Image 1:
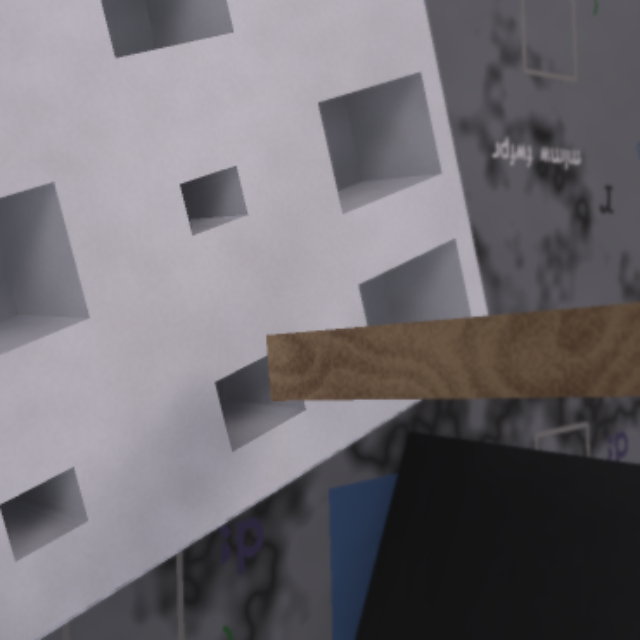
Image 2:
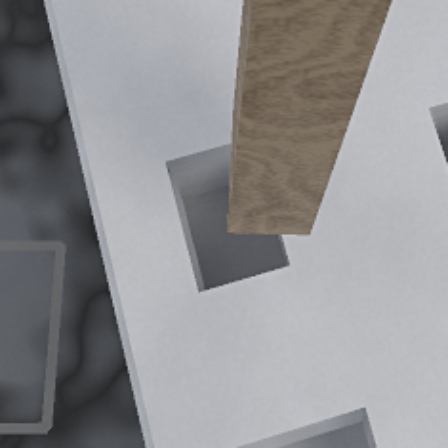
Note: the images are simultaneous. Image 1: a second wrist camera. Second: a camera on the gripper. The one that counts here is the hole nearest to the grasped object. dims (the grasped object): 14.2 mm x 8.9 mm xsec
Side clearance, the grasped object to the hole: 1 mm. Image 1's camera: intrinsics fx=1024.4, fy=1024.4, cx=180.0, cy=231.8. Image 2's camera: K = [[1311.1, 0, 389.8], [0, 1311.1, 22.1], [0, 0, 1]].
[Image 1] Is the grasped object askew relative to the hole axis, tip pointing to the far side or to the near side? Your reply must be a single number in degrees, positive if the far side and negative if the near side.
2
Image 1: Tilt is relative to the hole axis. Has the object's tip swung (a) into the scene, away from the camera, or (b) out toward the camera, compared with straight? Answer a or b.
a
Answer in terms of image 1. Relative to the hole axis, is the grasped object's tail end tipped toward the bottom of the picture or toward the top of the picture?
Up
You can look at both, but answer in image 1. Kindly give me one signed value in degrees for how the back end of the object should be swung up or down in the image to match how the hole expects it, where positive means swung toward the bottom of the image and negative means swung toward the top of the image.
+5°
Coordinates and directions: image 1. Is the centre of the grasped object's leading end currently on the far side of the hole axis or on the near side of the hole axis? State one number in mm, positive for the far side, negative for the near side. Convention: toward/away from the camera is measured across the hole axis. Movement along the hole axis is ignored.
-2.9
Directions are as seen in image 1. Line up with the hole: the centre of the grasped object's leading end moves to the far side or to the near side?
Far side
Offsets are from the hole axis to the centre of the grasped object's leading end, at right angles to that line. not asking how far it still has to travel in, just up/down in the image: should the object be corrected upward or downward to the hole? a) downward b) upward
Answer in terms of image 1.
a
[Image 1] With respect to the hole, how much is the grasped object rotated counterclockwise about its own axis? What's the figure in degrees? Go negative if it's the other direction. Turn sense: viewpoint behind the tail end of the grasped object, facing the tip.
-17
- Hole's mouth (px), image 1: (262, 396)
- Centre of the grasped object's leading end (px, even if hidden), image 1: (303, 364)
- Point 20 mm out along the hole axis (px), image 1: (364, 409)
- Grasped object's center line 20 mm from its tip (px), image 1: (414, 359)
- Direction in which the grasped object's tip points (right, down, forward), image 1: [-0.61, 0.14, 0.78]
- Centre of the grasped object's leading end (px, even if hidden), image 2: (270, 172)
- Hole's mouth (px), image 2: (227, 212)
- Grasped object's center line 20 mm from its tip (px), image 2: (282, 114)
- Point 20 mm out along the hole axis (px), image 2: (212, 167)
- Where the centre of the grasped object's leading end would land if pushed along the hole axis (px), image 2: (274, 195)
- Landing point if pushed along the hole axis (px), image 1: (251, 360)
